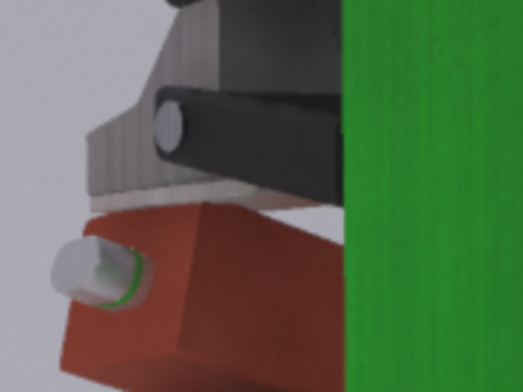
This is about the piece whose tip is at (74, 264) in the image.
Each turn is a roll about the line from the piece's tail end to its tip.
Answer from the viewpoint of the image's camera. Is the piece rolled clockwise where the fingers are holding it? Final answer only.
no
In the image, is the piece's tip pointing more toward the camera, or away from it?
toward
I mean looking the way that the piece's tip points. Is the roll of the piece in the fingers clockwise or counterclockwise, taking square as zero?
clockwise
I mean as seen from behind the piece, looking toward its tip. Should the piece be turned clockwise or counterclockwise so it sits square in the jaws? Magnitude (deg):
6° counterclockwise
